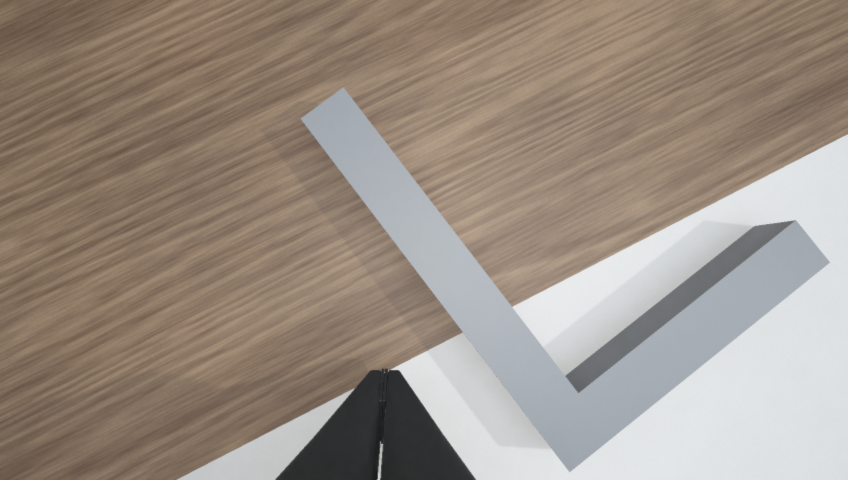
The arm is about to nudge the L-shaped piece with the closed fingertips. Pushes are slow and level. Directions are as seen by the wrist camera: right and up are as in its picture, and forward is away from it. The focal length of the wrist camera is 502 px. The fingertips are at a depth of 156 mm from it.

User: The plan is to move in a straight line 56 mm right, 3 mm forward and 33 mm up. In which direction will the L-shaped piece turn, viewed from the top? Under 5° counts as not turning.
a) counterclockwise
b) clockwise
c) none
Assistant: c

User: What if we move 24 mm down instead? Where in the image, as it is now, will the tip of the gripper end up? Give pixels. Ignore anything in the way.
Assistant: (385, 468)

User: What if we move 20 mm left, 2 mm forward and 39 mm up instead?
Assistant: (322, 264)
